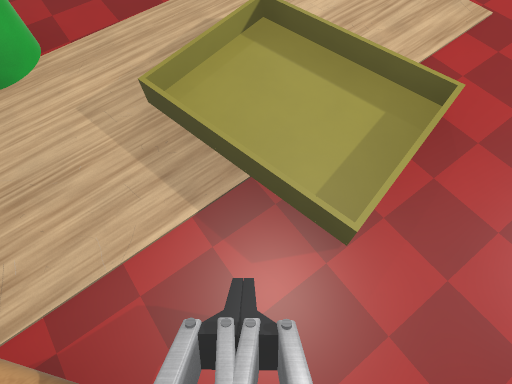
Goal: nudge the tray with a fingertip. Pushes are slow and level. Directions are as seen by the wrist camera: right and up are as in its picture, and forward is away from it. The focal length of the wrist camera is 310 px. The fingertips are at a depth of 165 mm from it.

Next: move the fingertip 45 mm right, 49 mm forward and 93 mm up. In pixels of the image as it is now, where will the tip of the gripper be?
[311, 135]

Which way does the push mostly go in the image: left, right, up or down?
up

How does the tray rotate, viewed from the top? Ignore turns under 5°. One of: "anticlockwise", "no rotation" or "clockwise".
anticlockwise

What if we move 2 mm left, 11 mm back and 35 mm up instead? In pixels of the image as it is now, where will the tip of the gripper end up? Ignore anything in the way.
[239, 231]
